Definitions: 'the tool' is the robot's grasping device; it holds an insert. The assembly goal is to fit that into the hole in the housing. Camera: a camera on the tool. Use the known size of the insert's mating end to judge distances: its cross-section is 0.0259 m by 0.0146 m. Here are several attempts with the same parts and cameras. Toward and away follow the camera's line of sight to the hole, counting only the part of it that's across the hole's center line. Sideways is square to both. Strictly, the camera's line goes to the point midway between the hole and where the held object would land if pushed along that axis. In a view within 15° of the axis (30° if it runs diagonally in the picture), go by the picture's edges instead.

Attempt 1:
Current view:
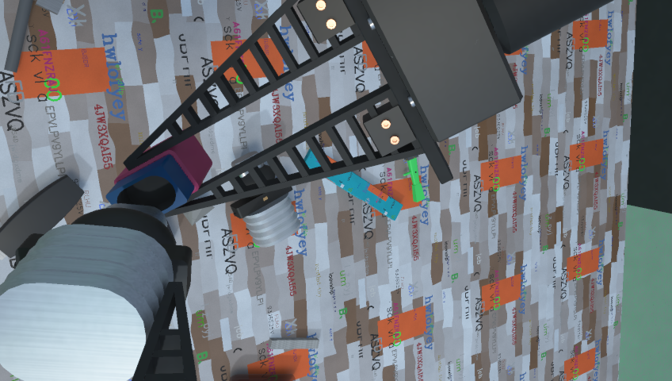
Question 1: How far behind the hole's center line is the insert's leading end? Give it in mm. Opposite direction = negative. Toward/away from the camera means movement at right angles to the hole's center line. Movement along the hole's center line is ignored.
3
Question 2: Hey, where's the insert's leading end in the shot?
(135, 220)
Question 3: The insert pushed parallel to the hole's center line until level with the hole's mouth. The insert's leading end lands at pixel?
(146, 204)
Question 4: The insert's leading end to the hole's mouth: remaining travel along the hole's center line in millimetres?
13 mm

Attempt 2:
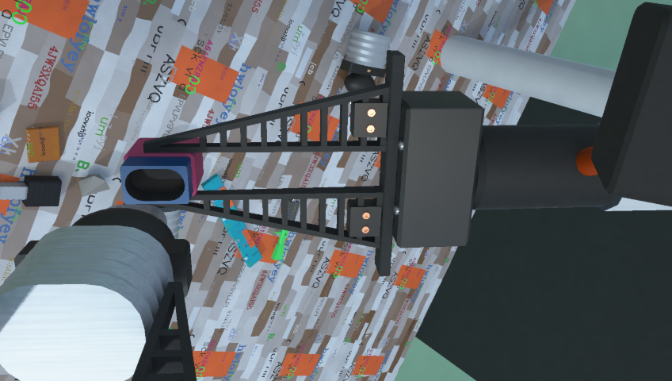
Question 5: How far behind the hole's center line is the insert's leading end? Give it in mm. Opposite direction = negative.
0
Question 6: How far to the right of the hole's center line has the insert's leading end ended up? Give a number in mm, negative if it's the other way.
0
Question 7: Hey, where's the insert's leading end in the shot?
(135, 220)
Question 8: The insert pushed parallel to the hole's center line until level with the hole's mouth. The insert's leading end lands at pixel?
(155, 185)
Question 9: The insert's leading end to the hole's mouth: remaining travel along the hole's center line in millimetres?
39 mm

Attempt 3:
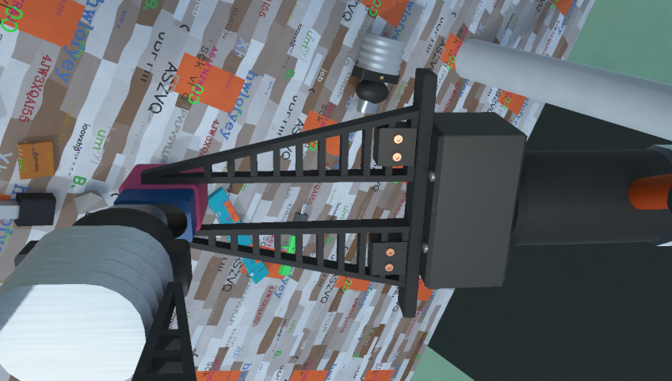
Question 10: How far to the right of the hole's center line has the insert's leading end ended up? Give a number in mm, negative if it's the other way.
-7
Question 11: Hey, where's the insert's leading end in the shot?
(135, 220)
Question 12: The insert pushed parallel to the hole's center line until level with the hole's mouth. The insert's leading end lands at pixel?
(136, 217)
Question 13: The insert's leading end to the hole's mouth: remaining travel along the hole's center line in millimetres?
3 mm

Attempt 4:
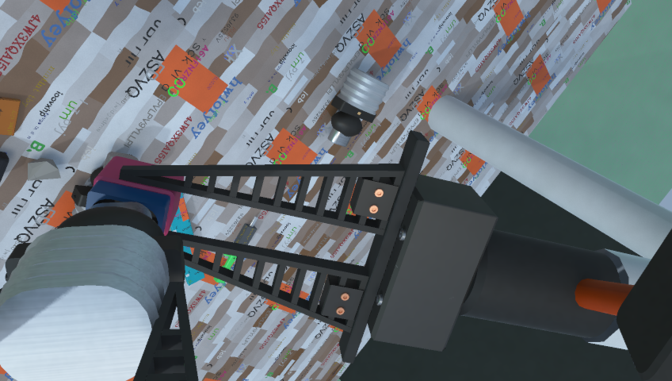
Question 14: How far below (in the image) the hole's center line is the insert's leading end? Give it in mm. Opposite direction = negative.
-2
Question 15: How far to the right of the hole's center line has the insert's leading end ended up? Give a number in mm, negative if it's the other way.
-1
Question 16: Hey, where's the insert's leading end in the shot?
(119, 218)
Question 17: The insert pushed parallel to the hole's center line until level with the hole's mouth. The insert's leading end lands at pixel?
(119, 216)
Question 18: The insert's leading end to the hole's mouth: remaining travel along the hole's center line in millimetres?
1 mm

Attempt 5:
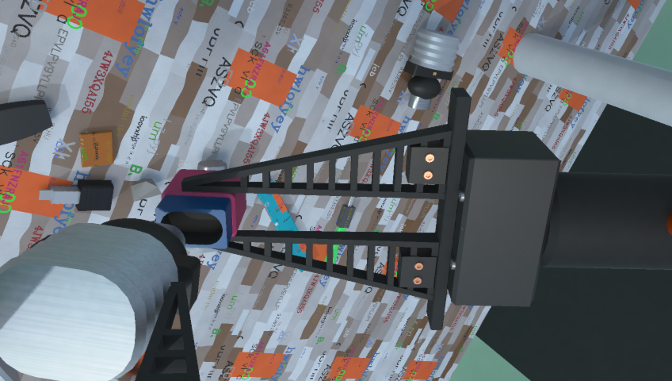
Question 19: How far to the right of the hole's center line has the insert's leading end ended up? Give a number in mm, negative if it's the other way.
-11
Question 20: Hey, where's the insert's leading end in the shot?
(155, 238)
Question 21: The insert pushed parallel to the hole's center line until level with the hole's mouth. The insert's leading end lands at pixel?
(166, 221)
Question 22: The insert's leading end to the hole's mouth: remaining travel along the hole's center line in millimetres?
15 mm

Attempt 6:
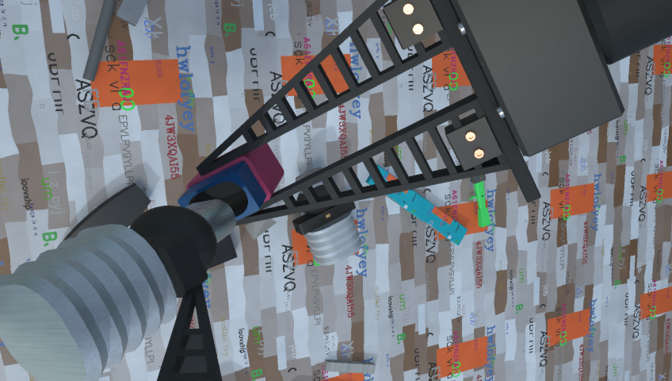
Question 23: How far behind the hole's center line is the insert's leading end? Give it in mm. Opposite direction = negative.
-2
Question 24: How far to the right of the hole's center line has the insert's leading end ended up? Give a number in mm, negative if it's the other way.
1
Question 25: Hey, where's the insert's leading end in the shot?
(212, 217)
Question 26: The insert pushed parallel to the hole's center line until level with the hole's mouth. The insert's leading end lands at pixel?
(222, 202)
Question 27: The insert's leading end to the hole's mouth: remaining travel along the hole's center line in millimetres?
13 mm

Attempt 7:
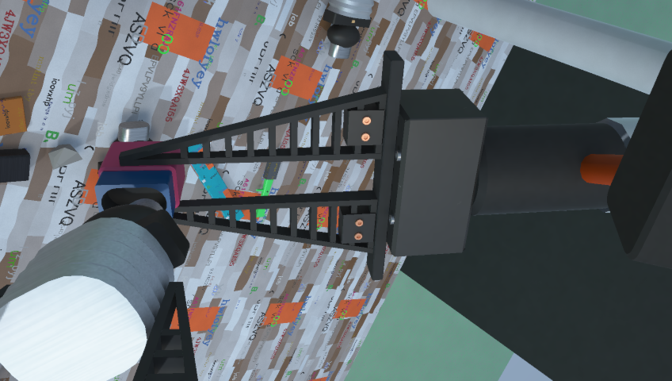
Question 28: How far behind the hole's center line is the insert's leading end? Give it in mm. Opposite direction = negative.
-4
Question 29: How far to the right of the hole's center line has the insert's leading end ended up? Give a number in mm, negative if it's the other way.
2
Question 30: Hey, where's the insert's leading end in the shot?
(135, 220)
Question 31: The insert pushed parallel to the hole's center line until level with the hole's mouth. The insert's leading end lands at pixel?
(142, 198)
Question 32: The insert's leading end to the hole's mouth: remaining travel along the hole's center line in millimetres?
17 mm
